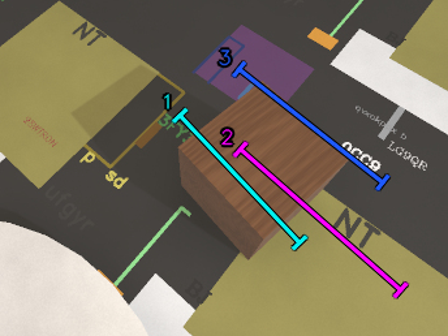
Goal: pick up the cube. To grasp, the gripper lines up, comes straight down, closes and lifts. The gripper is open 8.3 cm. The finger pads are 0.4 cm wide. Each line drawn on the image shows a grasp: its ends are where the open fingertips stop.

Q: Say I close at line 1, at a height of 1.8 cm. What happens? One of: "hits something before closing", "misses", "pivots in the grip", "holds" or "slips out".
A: holds
